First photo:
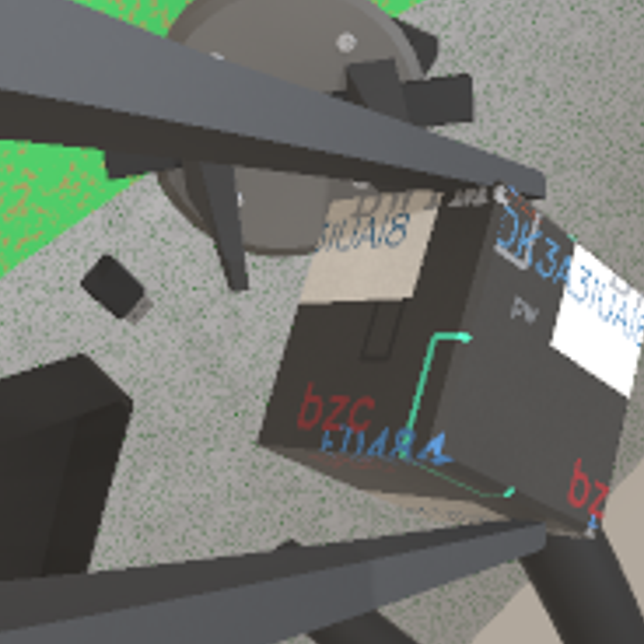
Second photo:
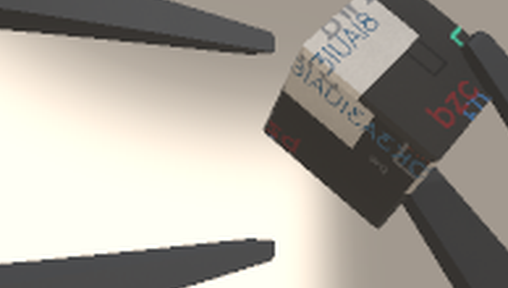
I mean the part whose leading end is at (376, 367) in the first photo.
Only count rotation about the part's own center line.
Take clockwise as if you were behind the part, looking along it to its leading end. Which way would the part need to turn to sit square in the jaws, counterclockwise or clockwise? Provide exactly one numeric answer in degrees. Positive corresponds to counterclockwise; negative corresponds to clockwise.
22
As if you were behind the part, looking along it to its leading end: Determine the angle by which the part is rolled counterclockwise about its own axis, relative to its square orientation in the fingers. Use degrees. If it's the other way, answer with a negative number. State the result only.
-22
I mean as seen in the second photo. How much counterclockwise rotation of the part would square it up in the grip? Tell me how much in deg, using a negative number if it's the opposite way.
-22
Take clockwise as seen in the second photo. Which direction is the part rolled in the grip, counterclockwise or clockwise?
counterclockwise
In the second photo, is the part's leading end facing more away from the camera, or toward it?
toward
